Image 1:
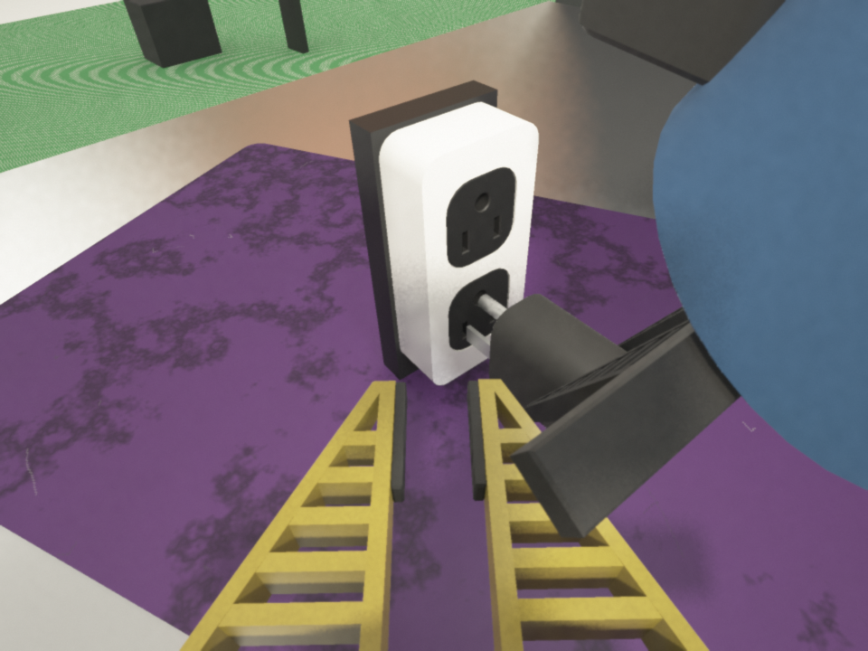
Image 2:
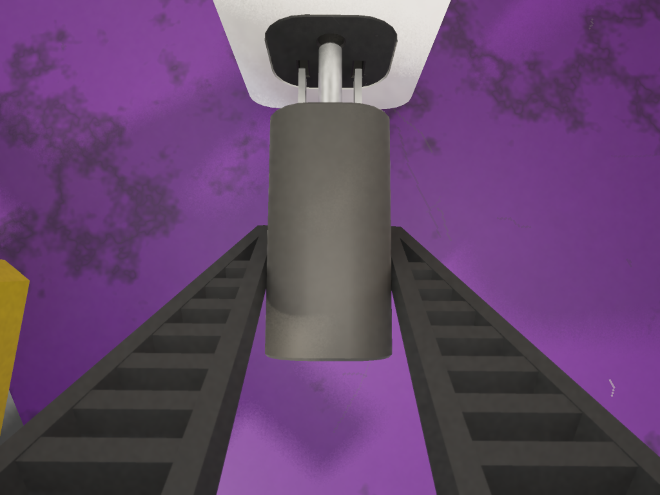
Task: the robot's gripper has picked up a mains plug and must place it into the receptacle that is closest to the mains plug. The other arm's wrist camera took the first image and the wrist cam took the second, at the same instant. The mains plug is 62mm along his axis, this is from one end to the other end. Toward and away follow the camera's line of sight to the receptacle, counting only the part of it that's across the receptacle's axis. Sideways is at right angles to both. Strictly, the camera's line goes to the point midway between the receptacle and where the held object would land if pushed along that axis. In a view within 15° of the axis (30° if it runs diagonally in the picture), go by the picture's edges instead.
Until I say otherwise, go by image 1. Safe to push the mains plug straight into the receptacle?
Yes. It's lined up and straight, so slide it straight in.
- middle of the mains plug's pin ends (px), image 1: [481, 312]
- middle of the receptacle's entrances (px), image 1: [479, 311]
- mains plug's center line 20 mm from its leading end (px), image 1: [523, 344]
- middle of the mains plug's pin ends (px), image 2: [330, 62]
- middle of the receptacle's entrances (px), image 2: [330, 57]
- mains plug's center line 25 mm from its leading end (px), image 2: [329, 172]
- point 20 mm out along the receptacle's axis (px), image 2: [330, 144]
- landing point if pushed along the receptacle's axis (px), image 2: [330, 57]
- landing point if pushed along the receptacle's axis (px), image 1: [479, 311]
